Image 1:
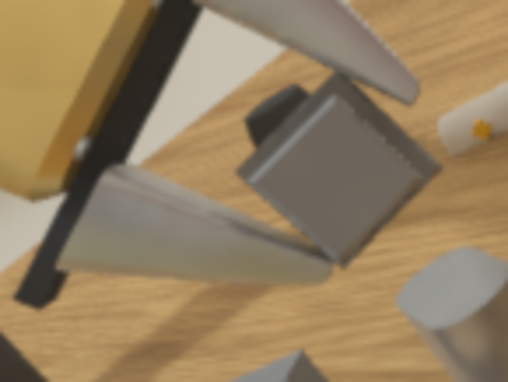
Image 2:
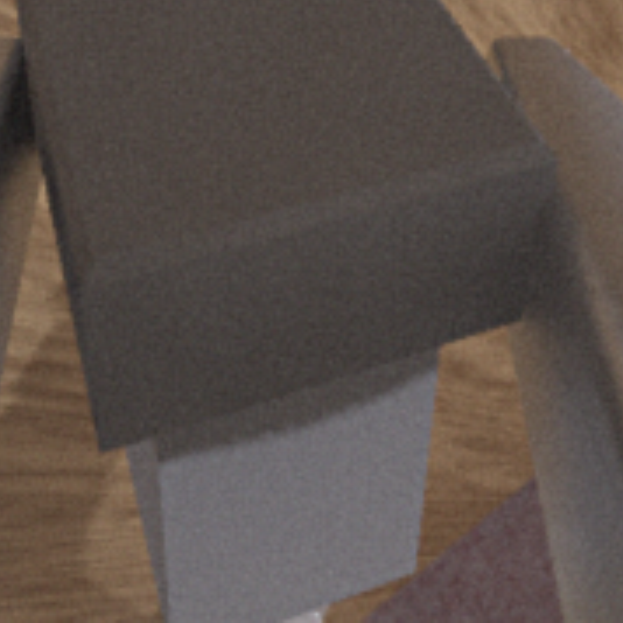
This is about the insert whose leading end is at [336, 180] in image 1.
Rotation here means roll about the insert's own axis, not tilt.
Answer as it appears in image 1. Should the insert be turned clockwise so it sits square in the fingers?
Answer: no

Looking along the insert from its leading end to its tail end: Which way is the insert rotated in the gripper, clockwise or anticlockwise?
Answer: clockwise
